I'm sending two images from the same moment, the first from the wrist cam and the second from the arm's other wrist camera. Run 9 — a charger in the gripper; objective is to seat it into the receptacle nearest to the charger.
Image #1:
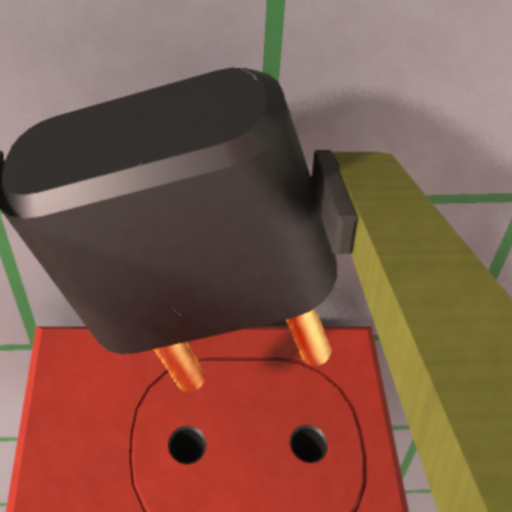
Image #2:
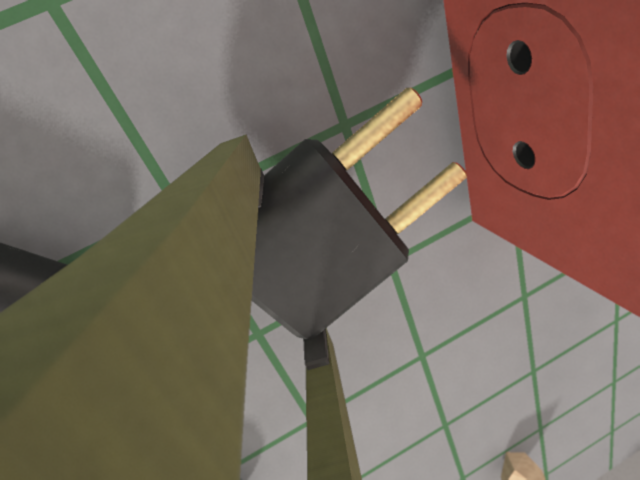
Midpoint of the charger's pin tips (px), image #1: (253, 367)
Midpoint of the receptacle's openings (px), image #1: (248, 444)
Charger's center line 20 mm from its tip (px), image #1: (212, 286)
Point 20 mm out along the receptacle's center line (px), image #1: (260, 383)
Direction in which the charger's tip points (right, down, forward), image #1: [0.30, 0.73, 0.62]
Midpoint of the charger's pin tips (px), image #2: (439, 134)
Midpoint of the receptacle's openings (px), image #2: (521, 109)
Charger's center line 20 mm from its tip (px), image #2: (361, 201)
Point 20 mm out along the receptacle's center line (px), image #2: (430, 150)
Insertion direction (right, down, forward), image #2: [0.90, -0.42, 0.14]
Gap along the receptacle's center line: 14.5 mm
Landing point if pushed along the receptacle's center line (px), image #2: (501, 106)
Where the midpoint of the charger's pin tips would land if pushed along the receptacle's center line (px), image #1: (245, 411)

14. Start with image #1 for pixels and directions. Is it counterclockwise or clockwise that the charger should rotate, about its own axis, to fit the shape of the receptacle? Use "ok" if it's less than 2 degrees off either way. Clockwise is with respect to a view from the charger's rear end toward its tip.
ok

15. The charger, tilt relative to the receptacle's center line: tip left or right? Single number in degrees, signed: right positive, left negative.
21

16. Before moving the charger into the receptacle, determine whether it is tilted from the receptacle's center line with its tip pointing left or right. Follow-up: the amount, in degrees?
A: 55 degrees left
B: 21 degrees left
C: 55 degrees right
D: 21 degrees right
D

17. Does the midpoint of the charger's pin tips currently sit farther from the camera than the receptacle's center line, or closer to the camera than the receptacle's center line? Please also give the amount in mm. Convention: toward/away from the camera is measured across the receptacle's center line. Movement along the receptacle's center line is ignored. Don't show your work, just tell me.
5.1 mm farther

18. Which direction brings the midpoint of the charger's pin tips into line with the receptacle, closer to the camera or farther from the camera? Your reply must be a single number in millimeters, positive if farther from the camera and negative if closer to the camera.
-5.1

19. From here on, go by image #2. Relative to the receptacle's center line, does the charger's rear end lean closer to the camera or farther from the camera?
Farther

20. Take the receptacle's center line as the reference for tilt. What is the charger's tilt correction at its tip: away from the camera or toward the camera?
The tip needs 13° away from the camera.

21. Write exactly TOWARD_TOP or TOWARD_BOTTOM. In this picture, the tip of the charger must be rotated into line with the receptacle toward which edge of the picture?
TOWARD_BOTTOM

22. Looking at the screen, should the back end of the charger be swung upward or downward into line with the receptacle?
upward
